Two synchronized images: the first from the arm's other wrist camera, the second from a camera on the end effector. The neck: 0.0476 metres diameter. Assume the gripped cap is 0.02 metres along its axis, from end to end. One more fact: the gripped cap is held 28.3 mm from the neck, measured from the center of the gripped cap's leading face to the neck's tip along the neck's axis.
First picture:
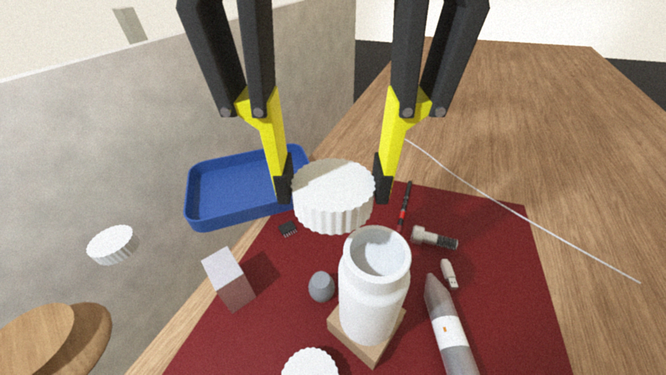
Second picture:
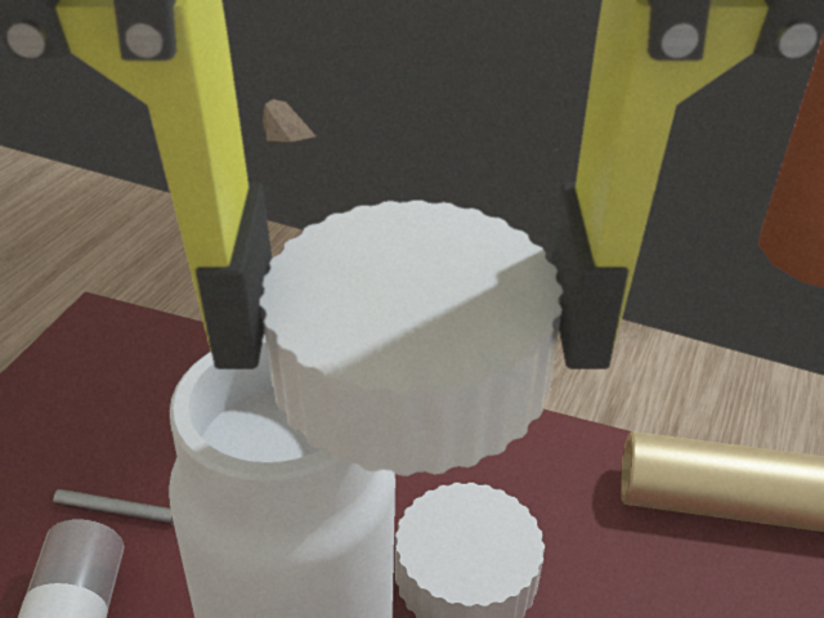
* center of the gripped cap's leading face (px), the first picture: [333, 204]
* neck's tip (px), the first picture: [377, 250]
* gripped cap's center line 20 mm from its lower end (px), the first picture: [333, 181]
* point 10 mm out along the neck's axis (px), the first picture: [378, 242]
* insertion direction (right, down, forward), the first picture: [0.03, 0.74, 0.68]
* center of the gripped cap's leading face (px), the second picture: [411, 365]
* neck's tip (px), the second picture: [275, 397]
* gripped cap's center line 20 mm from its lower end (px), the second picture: [411, 285]
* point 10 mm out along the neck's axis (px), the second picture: [272, 364]
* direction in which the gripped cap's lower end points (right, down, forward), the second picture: [0.00, 0.76, 0.65]
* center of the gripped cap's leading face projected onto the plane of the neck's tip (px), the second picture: [407, 463]
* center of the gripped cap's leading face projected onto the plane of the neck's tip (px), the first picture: [334, 229]
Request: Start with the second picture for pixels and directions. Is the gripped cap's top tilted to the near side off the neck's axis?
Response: yes
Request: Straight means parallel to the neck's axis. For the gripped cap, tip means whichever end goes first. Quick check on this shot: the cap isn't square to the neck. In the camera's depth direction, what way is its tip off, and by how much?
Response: Away from the camera, 2°
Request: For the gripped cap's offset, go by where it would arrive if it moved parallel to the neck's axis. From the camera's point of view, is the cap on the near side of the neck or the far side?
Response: The near side.
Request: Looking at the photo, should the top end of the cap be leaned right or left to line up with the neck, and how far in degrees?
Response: Right, 2°
